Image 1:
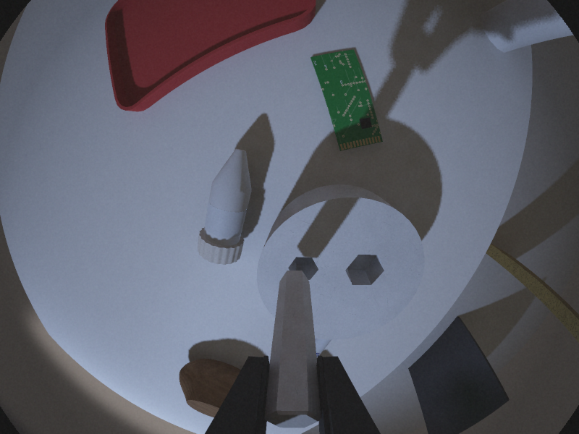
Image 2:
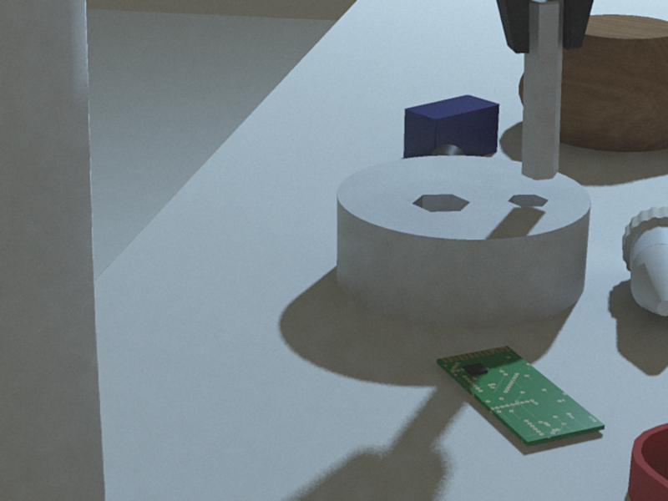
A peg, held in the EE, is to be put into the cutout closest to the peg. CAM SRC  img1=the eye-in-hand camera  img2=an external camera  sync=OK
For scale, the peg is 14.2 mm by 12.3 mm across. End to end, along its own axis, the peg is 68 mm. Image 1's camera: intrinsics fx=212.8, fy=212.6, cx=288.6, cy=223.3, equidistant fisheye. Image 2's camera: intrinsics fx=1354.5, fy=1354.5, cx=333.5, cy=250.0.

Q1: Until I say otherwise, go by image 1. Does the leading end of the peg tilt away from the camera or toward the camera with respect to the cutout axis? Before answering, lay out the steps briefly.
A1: If it were straight, the peg would be seen about 36° from end-on
It's seen about 33° from end-on
Its rear end leans 36 - 33 = 3° toward the camera, so its leading end points away from the camera
Final answer: Away

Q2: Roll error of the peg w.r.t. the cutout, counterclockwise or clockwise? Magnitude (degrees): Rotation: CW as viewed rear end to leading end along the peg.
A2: Counterclockwise, 2°

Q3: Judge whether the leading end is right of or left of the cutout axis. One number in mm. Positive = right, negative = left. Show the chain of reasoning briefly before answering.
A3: Leading end at [294, 280], cutout at [303, 268]
Gap along the axis ≈ 10.1 mm
Pushed straight in, it lands at [295, 269]
Its miss has a component of 7.8 px left
Scale that way ≈ 1.91 px/mm
Offset = 7.8 / 1.91 = 4.1 mm
Final answer: -4.1

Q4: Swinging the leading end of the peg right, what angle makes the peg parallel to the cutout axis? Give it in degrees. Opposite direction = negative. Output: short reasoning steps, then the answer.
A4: Leading end at [294, 280]
50 mm back along its center line: [293, 367]
If it were straight, that would be at [285, 372]
The difference has a component of 7.8 px right
At about 3.35 px/mm, that's 7.8 / 3.35 = 2.3 mm
Its rear end leans asin(2.3 / 50) = 3° that way, so its leading end points left
Final answer: 3
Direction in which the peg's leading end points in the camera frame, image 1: [0.03, -0.30, 0.96]
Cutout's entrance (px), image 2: [528, 200]
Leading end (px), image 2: [539, 174]
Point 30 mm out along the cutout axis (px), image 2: [532, 124]
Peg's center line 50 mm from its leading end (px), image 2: [543, 46]
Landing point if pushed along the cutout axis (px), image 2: [538, 199]

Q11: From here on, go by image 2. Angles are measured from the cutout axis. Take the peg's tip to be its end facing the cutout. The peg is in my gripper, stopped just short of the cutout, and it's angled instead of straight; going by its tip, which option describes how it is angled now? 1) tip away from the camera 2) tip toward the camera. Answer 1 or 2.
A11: 1

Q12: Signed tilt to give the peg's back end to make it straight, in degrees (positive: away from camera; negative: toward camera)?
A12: +4°
